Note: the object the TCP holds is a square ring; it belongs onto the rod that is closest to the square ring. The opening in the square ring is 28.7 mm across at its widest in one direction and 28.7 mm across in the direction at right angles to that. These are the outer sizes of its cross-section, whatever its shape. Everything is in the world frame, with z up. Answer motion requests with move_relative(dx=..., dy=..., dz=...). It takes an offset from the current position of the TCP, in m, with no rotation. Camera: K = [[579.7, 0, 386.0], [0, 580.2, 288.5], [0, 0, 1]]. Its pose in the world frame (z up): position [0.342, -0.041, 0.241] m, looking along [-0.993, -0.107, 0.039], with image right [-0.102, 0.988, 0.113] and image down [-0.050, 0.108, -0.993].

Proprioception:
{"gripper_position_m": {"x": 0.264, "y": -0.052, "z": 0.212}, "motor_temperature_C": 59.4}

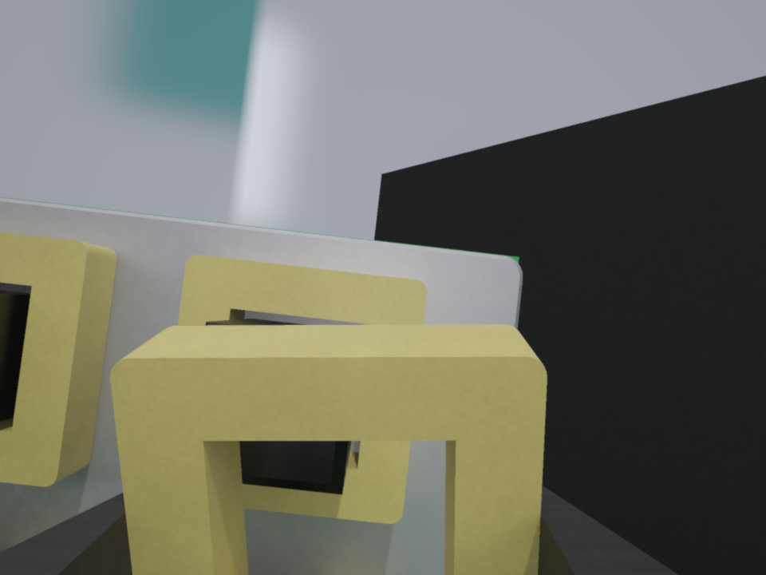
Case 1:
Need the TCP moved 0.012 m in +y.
move_relative(dx=0.000, dy=0.012, dz=0.000)
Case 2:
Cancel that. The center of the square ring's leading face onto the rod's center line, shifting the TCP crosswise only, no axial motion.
move_relative(dx=0.002, dy=-0.013, dz=0.008)
